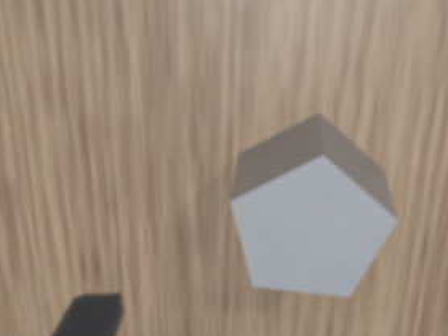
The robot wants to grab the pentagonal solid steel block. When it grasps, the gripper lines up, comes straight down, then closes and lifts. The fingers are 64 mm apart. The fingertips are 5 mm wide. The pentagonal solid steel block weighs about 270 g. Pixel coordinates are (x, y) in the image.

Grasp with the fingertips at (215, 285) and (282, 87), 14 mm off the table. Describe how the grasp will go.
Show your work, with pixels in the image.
Way in: clear.
The fingers overlap it by 15 mm from their tips.
They only catch its edge, so the first finger pushes it aside.
Answer: A finger catches its edge, and pushes it aside.
